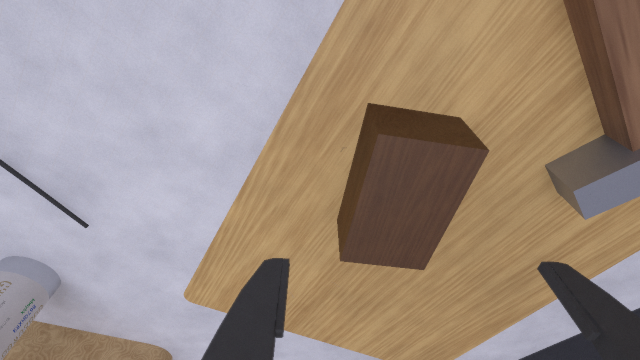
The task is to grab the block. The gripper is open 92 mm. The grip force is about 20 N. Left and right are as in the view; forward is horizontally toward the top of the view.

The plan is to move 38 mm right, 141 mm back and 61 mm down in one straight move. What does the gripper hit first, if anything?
Nothing

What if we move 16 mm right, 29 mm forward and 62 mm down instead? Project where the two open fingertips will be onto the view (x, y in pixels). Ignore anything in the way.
(329, 117) and (521, 121)

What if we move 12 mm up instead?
(287, 290) and (558, 293)

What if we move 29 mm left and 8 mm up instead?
(203, 280) and (468, 283)

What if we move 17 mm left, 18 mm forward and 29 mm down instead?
(250, 175) and (473, 179)

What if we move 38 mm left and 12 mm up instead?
(174, 289) and (447, 292)

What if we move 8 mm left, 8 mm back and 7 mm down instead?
(272, 260) and (501, 262)

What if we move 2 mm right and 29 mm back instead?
(297, 307) and (514, 310)

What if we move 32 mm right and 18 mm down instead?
(369, 227) and (589, 230)
